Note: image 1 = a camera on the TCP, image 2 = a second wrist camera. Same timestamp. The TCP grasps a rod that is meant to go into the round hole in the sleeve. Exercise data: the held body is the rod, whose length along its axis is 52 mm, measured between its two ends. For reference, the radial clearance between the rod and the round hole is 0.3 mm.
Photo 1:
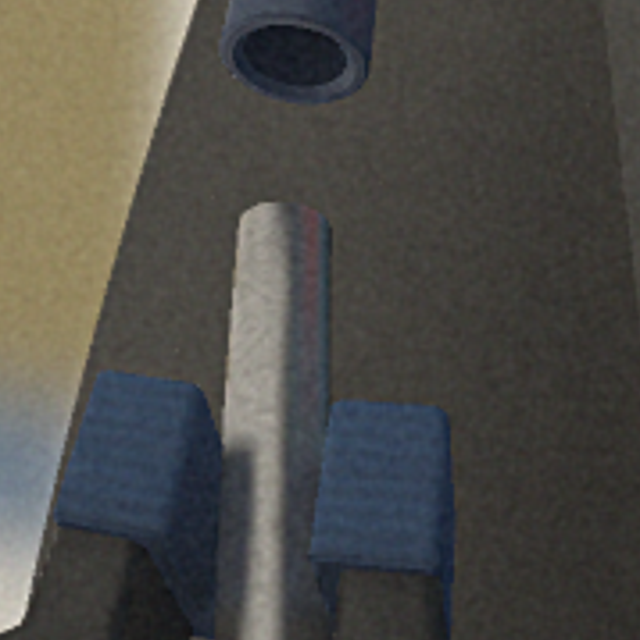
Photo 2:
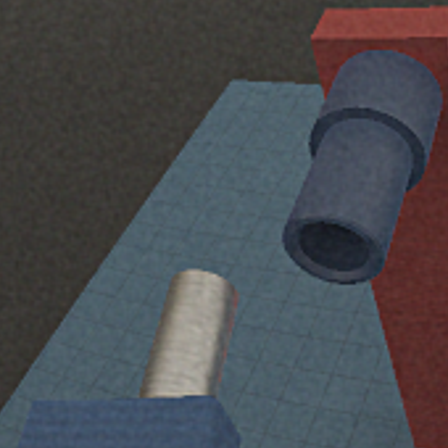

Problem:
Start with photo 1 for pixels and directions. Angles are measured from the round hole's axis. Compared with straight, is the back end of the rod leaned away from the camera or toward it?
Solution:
Toward the camera

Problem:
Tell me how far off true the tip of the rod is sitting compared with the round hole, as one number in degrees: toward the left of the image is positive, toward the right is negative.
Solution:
3°

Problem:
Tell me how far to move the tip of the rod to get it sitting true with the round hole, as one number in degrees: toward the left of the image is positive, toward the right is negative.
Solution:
-3°

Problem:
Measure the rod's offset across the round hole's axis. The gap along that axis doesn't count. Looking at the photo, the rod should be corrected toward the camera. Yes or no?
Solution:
Yes

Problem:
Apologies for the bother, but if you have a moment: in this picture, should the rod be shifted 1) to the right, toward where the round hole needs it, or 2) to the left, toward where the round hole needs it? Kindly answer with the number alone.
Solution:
2
